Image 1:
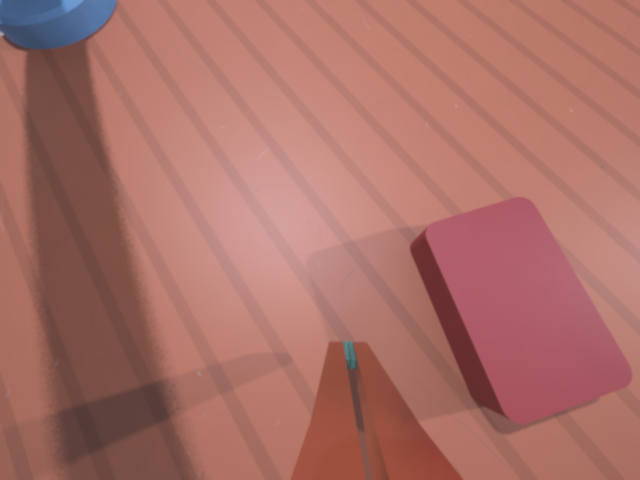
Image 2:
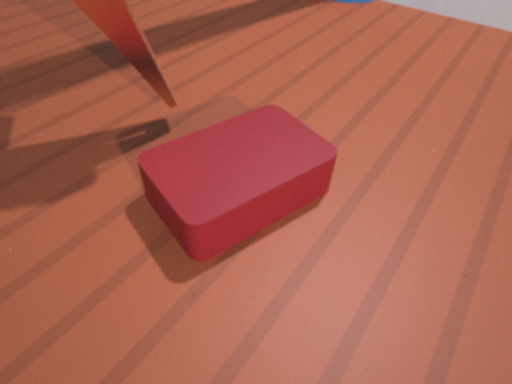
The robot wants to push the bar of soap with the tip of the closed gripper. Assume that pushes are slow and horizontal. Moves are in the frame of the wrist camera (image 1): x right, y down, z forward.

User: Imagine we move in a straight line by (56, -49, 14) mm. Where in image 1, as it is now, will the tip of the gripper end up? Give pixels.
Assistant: (456, 239)

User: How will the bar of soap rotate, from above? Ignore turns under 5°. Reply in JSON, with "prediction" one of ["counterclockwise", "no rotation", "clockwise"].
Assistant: {"prediction": "clockwise"}
